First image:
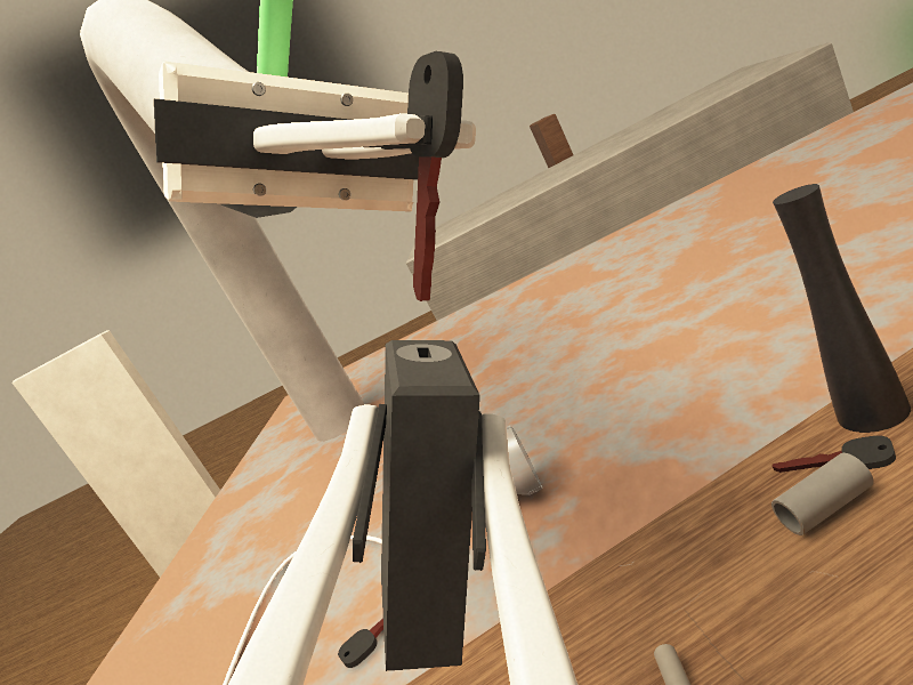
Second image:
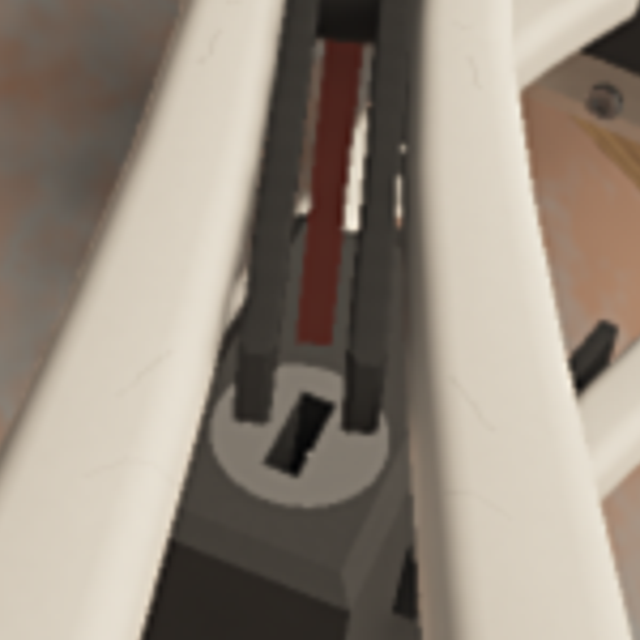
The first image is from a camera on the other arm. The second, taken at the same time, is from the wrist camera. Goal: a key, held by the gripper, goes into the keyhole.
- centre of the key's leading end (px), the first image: (423, 300)
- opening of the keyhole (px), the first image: (424, 352)
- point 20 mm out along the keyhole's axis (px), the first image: (427, 272)
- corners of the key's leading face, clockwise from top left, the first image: (416, 299), (426, 299), (429, 300), (420, 301)
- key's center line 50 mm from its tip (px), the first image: (434, 79)
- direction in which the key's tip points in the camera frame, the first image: [-0.06, 0.97, 0.24]
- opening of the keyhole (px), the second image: (300, 434)
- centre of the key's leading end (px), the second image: (314, 332)
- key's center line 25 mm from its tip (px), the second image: (341, 72)
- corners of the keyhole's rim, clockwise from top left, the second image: (302, 390), (337, 404), (297, 479), (261, 464)
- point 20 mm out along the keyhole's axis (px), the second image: (330, 236)
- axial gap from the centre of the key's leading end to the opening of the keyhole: 12.7 mm
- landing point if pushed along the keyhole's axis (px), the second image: (295, 456)
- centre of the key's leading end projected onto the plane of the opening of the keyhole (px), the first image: (421, 350)
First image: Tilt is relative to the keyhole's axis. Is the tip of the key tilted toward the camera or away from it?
toward
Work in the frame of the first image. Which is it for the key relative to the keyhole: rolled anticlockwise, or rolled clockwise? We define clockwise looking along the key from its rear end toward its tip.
anticlockwise
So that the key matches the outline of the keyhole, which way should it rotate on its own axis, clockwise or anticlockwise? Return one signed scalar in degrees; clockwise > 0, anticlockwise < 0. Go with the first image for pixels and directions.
18
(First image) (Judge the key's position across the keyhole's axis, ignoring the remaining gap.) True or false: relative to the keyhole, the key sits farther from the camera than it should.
True
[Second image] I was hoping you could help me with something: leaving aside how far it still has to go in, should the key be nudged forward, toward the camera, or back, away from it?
back
